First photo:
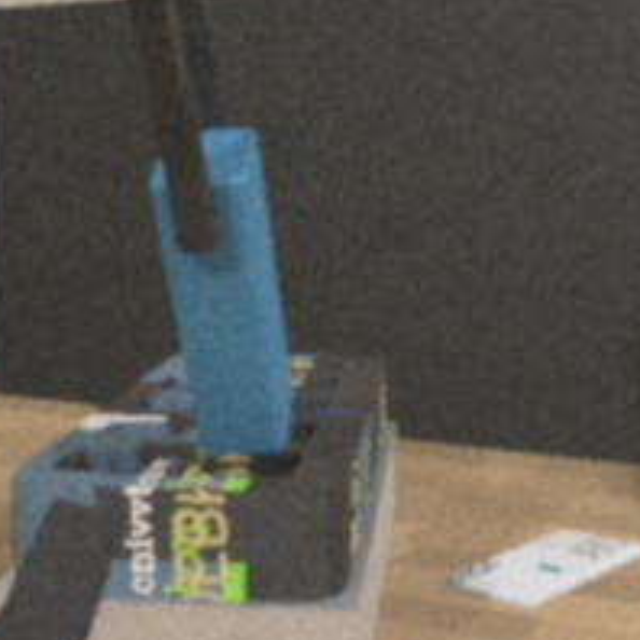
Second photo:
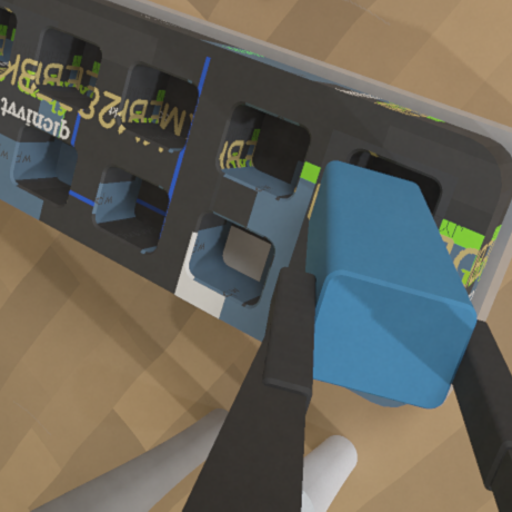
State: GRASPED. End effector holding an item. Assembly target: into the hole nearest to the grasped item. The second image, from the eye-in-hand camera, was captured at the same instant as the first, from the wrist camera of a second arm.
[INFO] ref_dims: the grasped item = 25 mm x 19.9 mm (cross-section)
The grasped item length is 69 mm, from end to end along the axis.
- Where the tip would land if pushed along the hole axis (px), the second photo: [376, 203]
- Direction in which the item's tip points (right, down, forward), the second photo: [0.02, -0.29, 0.96]

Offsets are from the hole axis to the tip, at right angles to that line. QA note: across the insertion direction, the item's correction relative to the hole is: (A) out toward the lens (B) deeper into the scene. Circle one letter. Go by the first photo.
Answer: A

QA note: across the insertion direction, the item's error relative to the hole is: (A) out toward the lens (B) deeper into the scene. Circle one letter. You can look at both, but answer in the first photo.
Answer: B
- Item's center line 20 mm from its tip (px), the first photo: [236, 352]
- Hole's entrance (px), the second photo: [383, 202]
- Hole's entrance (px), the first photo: [251, 462]

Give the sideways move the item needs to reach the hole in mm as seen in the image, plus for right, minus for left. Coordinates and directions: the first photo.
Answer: +0.8 mm
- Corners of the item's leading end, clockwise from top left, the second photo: [329, 160], [419, 186], [396, 252], [309, 227]
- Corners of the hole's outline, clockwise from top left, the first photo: [216, 449], [302, 451], [290, 476], [196, 473]

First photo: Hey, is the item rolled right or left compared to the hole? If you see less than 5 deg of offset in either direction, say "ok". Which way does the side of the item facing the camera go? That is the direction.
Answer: ok

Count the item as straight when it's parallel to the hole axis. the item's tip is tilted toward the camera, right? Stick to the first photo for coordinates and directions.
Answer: no
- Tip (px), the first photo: [248, 421]
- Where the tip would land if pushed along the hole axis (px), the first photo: [248, 460]

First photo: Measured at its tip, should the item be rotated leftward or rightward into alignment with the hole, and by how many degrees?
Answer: Leftward, 7°

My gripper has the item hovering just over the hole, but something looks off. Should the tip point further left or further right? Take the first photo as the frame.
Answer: Further left.
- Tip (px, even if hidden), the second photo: [363, 207]
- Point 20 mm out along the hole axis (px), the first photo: [251, 378]
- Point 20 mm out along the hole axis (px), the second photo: [356, 210]

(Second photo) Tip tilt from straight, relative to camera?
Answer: 20° away from the camera.

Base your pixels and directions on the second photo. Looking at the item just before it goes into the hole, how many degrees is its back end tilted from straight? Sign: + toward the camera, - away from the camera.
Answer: +20°
